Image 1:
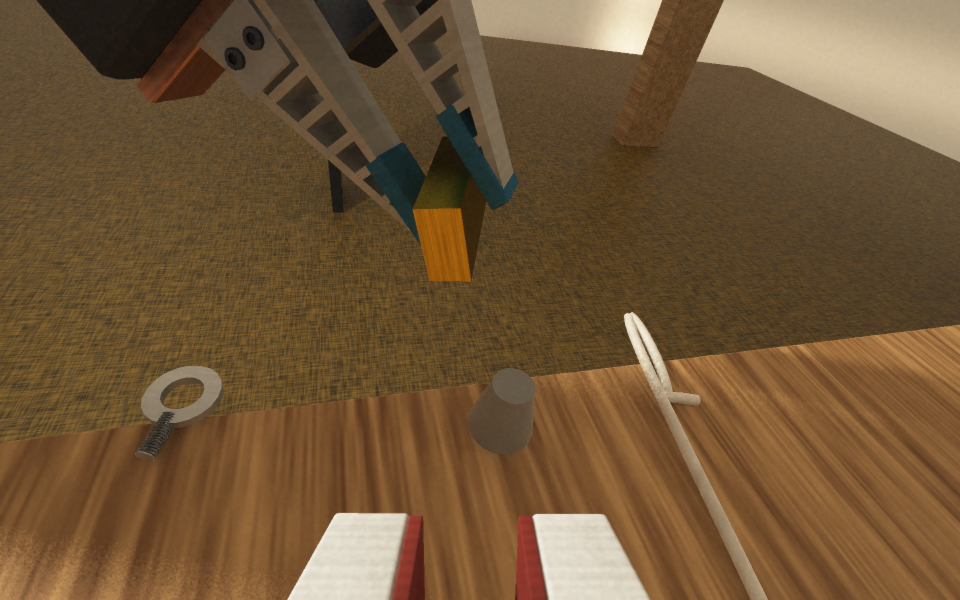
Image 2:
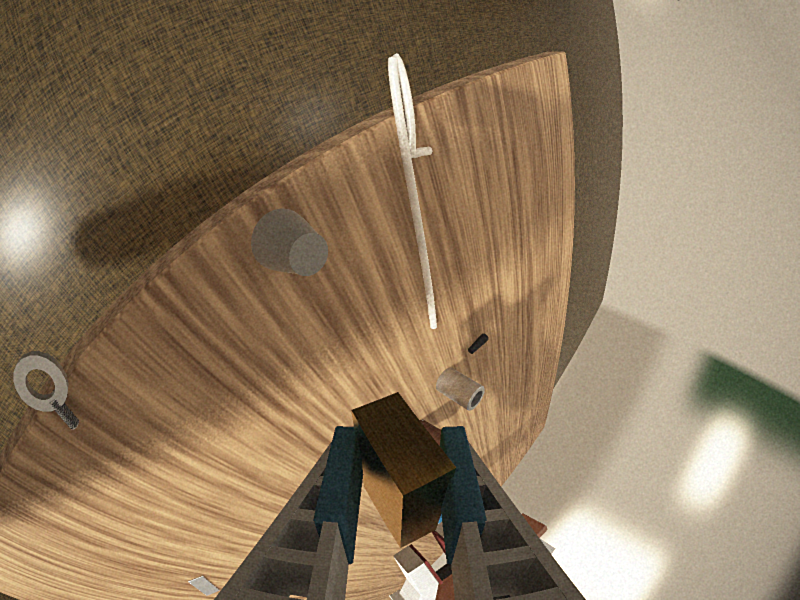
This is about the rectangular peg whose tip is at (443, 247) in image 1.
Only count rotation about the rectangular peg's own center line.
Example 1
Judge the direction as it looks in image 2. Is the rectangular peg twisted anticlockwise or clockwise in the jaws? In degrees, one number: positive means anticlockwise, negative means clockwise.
29

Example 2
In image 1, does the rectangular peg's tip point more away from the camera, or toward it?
toward

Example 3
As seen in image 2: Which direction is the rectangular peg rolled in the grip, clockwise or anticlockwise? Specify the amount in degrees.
anticlockwise, 29 degrees

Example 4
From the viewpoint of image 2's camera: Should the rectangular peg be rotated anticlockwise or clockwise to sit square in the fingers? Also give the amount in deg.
clockwise, 29 degrees

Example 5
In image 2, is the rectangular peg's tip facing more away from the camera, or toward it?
away

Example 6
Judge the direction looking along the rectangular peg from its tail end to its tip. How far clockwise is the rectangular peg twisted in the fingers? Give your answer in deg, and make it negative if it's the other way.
-29
